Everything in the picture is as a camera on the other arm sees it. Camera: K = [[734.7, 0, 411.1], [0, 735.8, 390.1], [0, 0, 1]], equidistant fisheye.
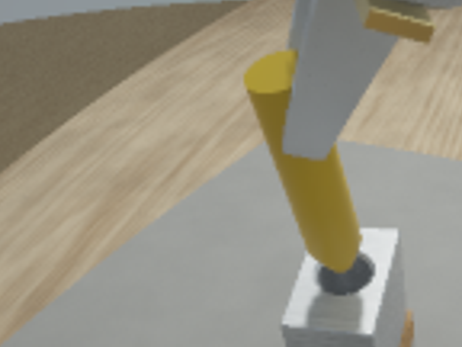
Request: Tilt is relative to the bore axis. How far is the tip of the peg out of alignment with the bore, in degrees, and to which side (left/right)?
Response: 6 degrees, right
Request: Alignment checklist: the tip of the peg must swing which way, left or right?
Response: left
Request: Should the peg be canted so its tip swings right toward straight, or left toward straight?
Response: Left
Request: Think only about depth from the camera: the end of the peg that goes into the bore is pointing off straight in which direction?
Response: Away from the camera
